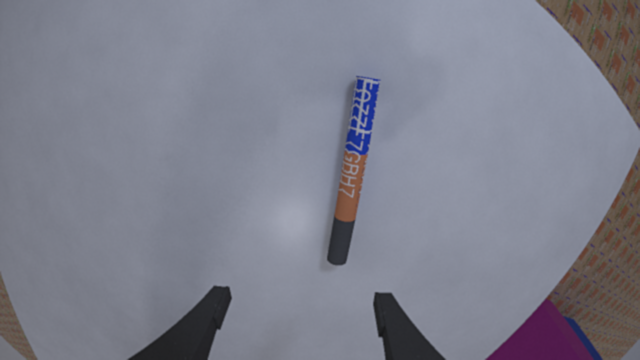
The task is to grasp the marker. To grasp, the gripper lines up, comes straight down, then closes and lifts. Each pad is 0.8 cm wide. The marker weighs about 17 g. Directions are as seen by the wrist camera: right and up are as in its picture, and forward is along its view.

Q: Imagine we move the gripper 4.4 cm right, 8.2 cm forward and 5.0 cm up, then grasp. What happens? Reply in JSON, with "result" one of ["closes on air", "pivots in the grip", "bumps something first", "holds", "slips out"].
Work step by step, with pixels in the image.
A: Open fingertips: [321, 187] and [413, 188]
Their height above the table: 0.2 cm
Way in: clear.
The fingers overlap it by 1.4 cm from their tips.
Width at the pads: 1.5 cm
Once gripped, the pads press on it head-on.
Weight: about 17 g
Center of mass: [351, 179], 0.9 cm horizontally from the middle of where it's gripped
The pads can hold that.
Answer: {"result": "holds"}
